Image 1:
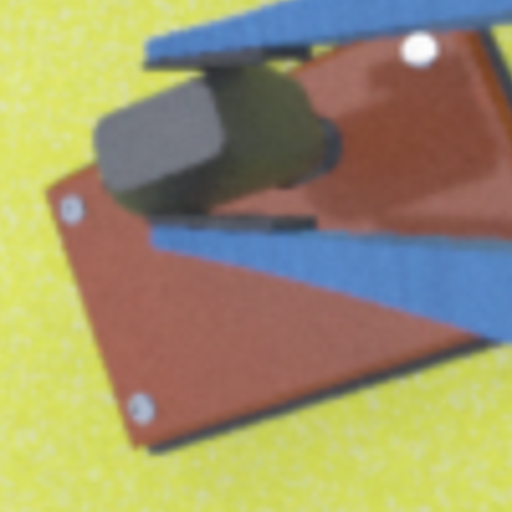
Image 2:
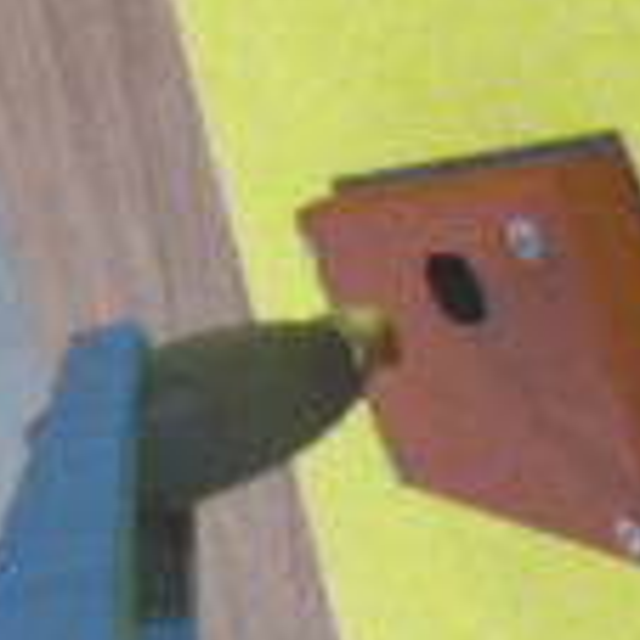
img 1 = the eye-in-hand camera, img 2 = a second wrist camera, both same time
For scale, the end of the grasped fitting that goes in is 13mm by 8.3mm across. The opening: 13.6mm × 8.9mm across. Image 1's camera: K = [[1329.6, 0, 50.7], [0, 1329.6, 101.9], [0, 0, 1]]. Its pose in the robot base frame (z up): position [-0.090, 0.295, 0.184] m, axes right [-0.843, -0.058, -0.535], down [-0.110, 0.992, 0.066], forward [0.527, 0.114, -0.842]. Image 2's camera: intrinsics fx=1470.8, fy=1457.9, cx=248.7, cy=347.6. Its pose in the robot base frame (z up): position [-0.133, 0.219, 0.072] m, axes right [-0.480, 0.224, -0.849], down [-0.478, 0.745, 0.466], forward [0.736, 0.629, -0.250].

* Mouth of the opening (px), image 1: [298, 151]
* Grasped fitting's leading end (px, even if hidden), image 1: [277, 152]
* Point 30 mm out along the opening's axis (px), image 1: [197, 157]
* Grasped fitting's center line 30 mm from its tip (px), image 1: [184, 140]
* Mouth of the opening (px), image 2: [454, 289]
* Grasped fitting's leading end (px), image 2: [372, 336]
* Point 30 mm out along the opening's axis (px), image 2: [213, 397]
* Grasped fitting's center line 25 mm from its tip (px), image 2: [168, 425]
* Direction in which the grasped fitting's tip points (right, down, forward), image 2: [0.86, -0.36, 0.36]
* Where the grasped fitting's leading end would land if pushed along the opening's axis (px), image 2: [464, 294]
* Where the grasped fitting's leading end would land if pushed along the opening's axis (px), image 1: [312, 150]

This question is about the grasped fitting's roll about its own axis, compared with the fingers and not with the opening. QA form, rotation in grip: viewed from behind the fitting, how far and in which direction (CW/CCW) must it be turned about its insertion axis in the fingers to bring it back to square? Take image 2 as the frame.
18.3° CW

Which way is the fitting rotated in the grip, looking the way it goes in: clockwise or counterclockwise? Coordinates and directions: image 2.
counterclockwise

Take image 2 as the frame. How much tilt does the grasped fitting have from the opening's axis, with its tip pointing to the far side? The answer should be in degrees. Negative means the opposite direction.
+6.0

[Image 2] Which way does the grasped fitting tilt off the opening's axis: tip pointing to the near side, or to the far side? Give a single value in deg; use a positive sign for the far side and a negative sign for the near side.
+6.0

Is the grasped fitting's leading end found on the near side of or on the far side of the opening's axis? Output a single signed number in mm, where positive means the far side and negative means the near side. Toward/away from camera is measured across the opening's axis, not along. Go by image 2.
-2

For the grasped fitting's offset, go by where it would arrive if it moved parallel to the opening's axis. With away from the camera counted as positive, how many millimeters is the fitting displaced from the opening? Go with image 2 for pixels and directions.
-2 mm

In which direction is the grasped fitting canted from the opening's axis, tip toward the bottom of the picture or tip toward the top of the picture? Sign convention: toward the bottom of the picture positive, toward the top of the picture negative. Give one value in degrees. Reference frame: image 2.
+0.9

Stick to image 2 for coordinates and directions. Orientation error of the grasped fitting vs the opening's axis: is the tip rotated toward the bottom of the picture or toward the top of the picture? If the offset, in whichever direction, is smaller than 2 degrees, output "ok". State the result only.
ok
